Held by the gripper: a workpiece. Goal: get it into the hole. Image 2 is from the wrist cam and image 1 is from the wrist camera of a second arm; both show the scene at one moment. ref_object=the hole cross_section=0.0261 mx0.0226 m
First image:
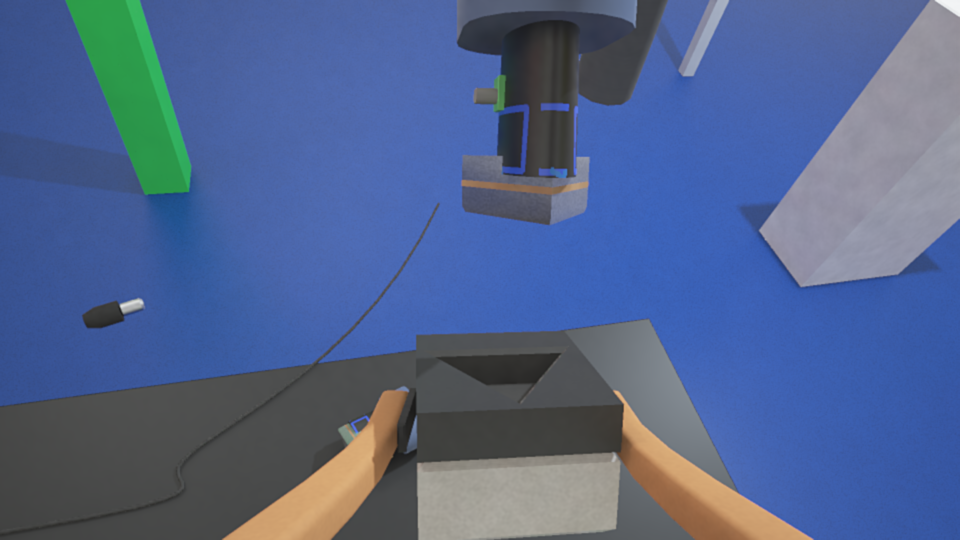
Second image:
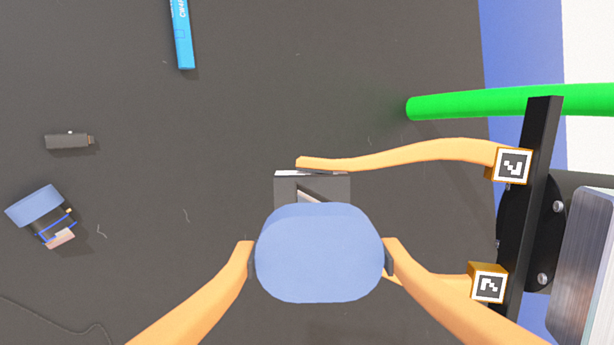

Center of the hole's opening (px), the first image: x=504, y=364
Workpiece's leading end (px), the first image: x=532, y=216
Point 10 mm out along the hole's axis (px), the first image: x=505, y=312
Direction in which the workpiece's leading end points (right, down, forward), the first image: [-0.02, 0.98, 0.20]
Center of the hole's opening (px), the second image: x=312, y=210
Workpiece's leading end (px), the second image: x=314, y=216
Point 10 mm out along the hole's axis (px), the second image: x=312, y=215
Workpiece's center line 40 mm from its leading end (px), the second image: x=318, y=252
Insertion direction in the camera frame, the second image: [-0.01, -0.16, 0.99]
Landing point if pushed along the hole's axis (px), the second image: x=312, y=201
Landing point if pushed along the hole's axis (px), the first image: x=528, y=364

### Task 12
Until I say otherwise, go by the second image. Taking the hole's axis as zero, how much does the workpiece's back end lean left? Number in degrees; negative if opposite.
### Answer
0.4

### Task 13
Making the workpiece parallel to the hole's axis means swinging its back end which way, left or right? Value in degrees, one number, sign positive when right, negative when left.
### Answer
0.4

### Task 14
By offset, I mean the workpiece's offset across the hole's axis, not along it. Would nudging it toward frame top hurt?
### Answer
Yes

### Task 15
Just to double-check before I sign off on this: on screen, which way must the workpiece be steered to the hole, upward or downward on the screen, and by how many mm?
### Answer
Downward, 5 mm

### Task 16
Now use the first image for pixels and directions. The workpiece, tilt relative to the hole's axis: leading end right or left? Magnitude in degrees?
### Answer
Left, 0.4°
